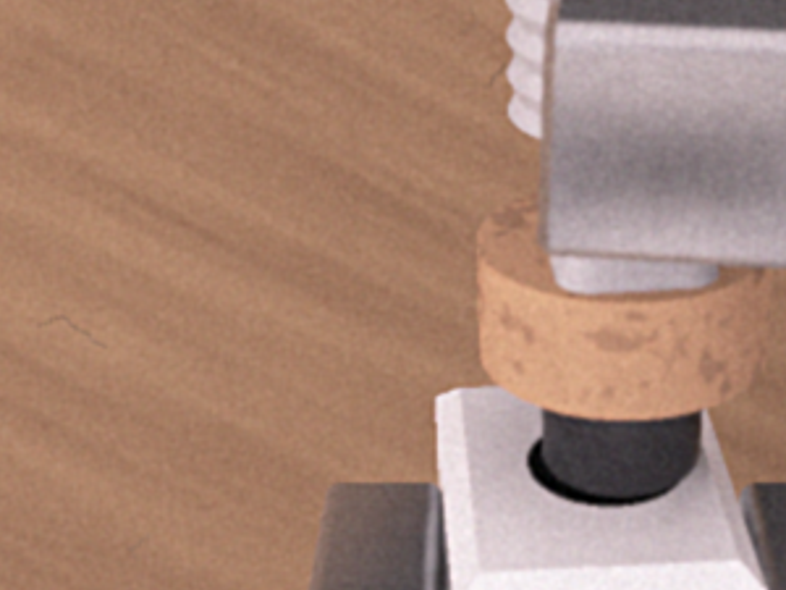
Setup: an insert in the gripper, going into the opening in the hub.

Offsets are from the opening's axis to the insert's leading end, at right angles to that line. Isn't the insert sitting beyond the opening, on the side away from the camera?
No
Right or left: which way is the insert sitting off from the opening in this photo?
right
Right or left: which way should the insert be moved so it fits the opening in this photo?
left
